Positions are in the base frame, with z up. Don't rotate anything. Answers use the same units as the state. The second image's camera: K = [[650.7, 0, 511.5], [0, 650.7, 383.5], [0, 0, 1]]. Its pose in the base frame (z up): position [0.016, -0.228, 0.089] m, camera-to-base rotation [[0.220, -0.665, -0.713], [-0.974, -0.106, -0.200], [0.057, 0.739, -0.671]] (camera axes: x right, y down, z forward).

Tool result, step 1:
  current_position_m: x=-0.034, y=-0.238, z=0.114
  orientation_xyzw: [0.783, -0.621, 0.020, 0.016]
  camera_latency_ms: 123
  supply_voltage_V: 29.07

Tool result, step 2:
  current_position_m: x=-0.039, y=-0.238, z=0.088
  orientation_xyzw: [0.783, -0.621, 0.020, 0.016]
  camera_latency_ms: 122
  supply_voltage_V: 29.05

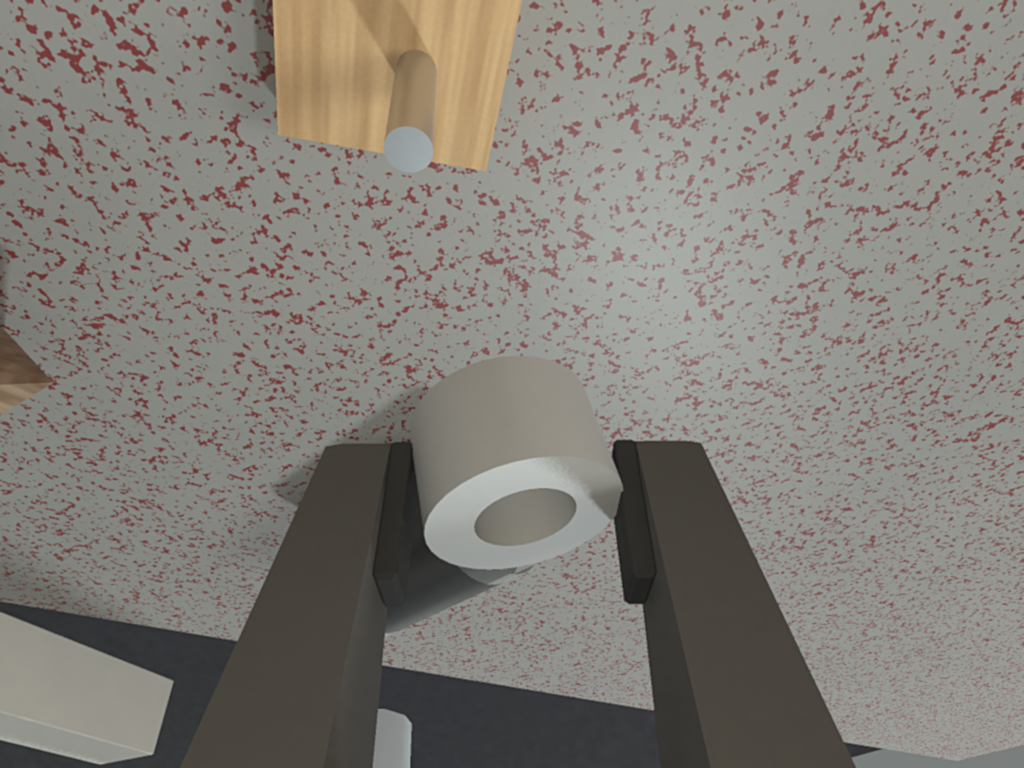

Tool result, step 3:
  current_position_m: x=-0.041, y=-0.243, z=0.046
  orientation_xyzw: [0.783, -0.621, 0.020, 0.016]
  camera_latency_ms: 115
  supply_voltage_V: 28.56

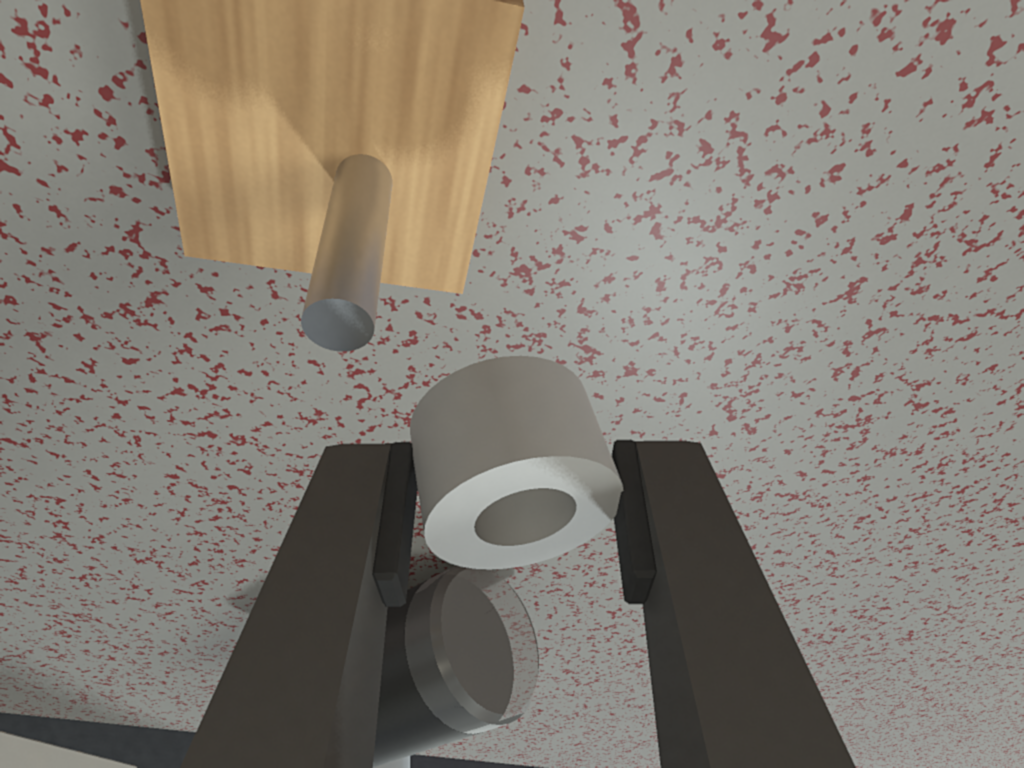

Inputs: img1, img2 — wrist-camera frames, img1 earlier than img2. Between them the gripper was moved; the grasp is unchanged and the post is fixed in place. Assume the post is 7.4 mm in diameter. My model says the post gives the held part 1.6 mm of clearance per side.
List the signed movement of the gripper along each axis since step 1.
x=-0.007, y=-0.005, z=-0.068
